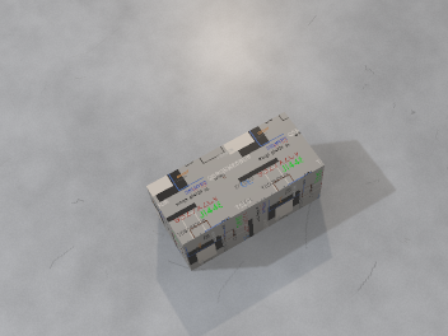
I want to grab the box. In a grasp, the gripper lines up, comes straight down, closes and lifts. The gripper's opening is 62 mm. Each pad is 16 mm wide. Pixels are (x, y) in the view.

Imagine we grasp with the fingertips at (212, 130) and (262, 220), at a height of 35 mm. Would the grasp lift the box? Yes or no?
Yes
